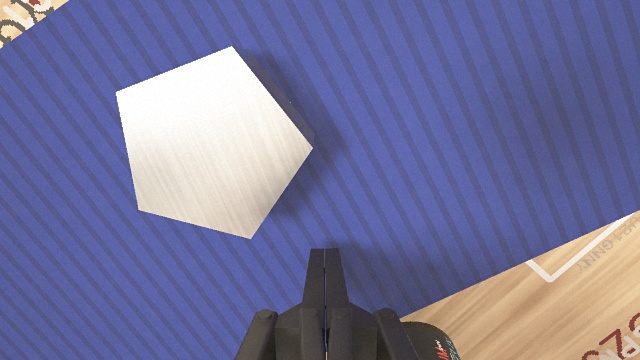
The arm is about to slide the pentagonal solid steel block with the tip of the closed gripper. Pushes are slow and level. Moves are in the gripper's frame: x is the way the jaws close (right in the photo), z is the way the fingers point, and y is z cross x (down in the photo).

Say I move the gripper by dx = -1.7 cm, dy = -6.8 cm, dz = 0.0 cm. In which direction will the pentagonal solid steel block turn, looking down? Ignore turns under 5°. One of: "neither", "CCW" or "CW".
CCW
